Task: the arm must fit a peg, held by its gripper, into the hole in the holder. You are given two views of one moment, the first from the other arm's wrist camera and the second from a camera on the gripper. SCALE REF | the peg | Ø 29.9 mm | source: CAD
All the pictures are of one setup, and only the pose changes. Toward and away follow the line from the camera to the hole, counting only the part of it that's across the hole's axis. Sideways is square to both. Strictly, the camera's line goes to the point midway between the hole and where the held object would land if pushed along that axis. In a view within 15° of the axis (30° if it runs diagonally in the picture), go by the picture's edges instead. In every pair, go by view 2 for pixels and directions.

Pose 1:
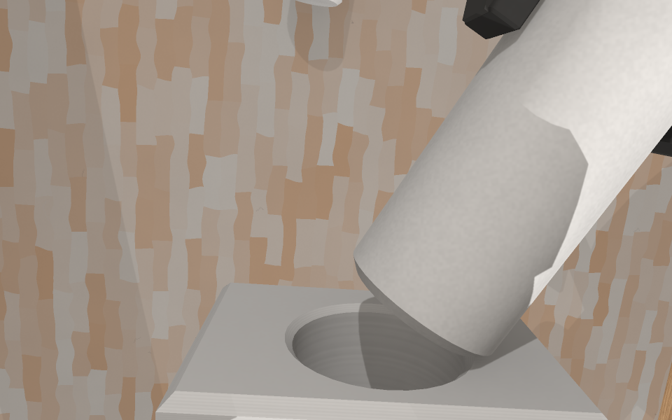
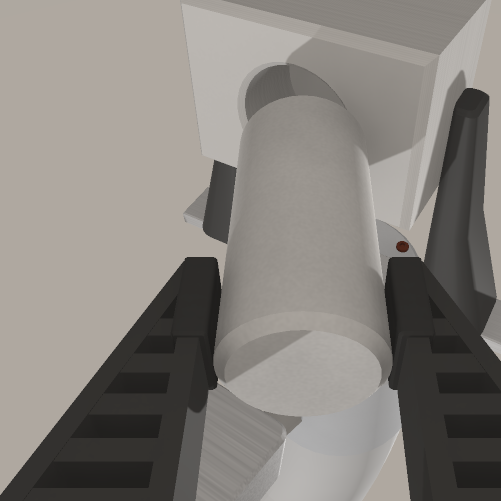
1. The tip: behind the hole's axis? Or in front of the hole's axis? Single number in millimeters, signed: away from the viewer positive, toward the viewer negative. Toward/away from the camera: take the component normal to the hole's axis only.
-4
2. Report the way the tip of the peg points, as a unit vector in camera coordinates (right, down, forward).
[0.00, -0.71, 0.71]

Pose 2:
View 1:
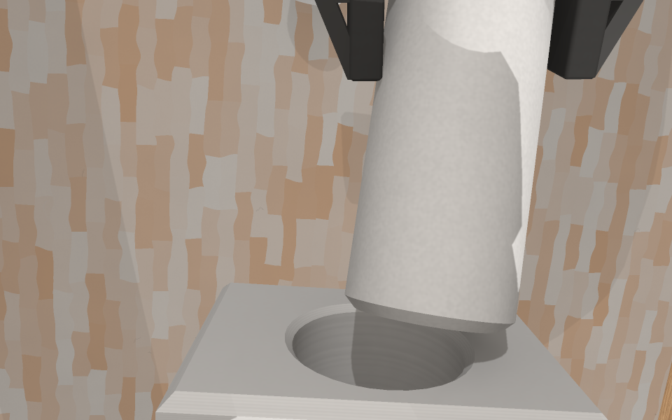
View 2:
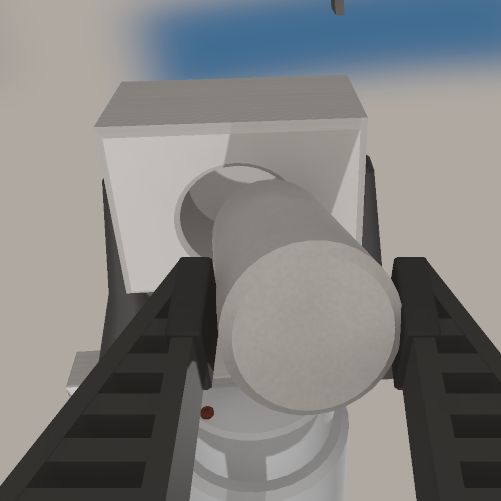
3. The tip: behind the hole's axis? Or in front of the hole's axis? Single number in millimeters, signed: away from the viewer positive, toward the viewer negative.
1
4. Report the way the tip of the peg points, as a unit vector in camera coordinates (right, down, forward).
[-0.16, -0.25, 0.96]

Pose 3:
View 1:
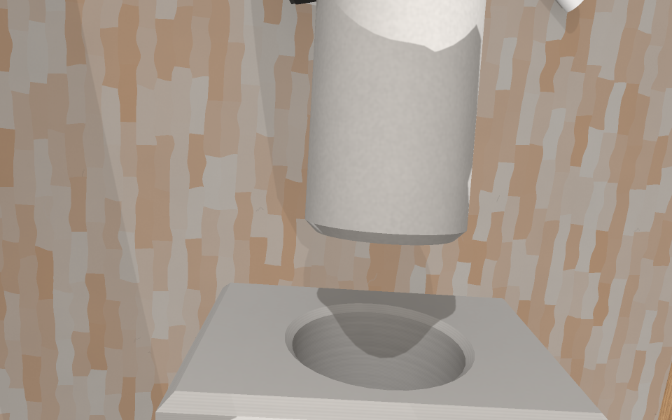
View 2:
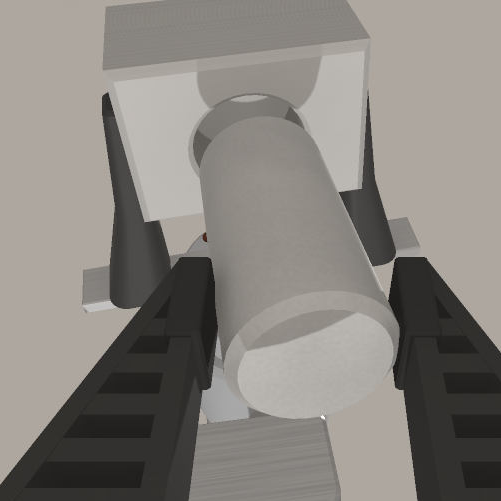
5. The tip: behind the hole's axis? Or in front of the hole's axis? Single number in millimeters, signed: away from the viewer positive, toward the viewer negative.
-7
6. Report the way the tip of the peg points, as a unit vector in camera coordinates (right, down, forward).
[-0.20, -0.59, 0.78]

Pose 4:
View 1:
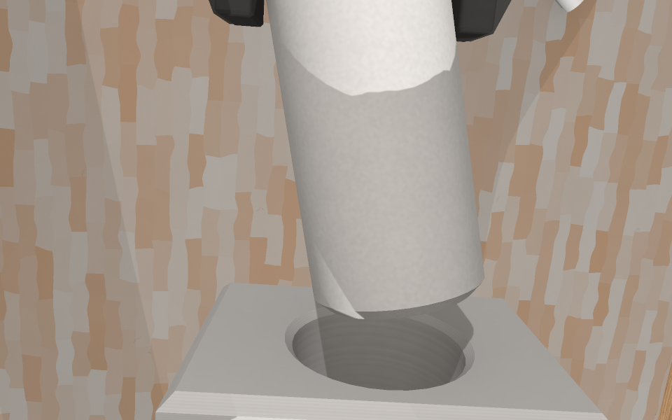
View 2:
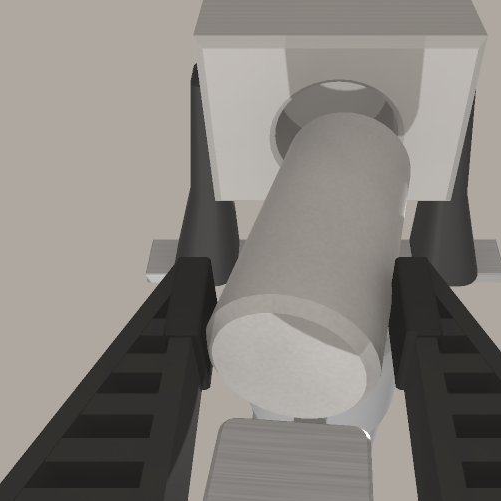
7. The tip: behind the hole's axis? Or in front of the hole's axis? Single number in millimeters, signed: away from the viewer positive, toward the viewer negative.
1
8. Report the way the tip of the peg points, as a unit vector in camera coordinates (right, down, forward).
[0.21, -0.61, 0.76]

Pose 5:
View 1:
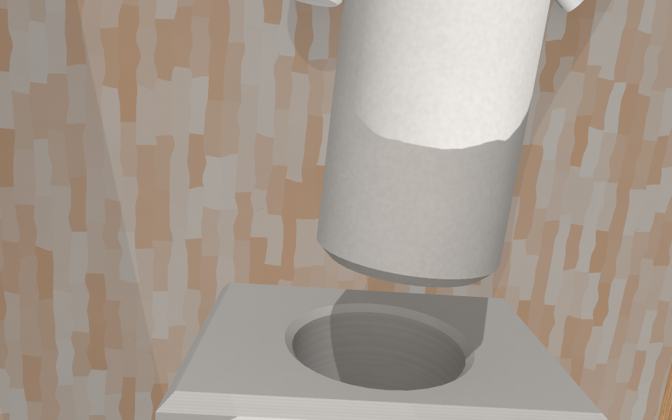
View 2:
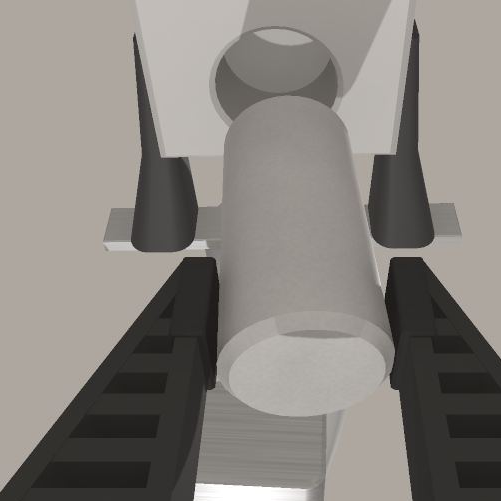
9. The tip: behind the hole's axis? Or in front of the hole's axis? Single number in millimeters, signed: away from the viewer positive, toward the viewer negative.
5
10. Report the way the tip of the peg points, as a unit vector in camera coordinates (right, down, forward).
[-0.07, -0.70, 0.71]
